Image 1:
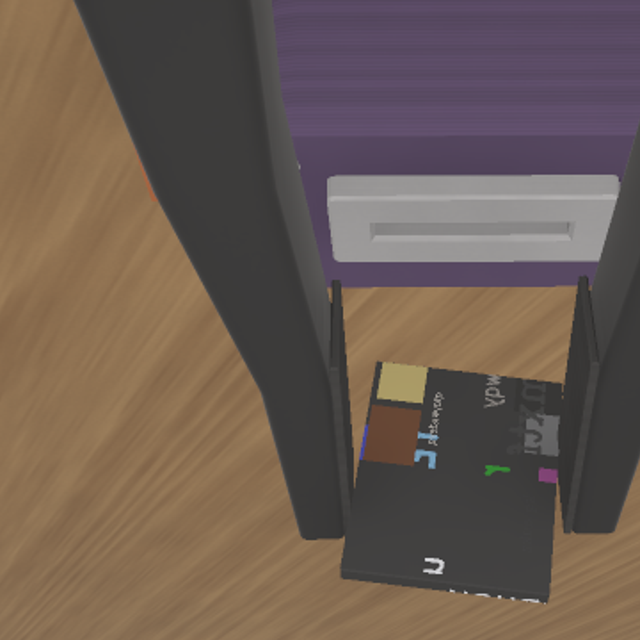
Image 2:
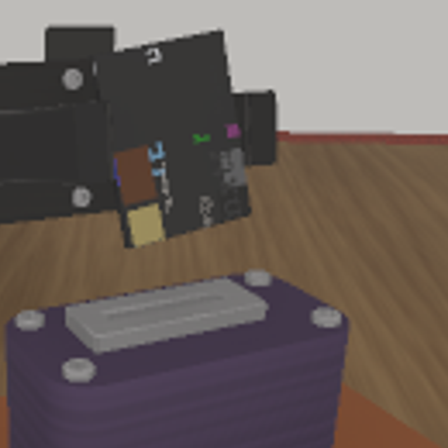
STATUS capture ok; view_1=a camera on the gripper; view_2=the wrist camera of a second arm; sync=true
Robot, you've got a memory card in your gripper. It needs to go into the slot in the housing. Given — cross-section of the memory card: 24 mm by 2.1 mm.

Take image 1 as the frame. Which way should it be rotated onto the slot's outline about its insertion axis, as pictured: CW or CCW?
CCW
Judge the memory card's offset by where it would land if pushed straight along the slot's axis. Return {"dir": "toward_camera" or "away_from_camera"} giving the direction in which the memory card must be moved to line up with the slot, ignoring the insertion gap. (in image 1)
{"dir": "toward_camera"}
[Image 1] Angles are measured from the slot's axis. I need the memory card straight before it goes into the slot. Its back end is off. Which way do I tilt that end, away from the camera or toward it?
Away from the camera.
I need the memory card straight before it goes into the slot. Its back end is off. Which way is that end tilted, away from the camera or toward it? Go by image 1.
Toward the camera.
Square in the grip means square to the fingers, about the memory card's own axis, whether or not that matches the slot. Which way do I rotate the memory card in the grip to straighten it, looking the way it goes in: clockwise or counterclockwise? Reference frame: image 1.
counterclockwise
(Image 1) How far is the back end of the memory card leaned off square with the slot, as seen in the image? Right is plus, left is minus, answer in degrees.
-6.0°
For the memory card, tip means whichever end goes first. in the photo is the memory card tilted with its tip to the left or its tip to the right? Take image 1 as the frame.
right
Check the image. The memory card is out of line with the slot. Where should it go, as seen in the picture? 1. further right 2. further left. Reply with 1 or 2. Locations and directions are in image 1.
1
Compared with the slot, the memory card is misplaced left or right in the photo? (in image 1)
Left
